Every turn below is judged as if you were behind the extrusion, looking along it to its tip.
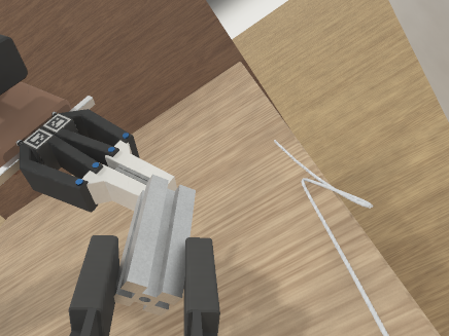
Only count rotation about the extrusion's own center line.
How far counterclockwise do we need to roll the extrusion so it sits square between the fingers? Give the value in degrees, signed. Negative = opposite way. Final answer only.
+21
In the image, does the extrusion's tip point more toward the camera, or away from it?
Away
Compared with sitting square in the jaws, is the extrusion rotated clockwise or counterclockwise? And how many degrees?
Clockwise, 21°
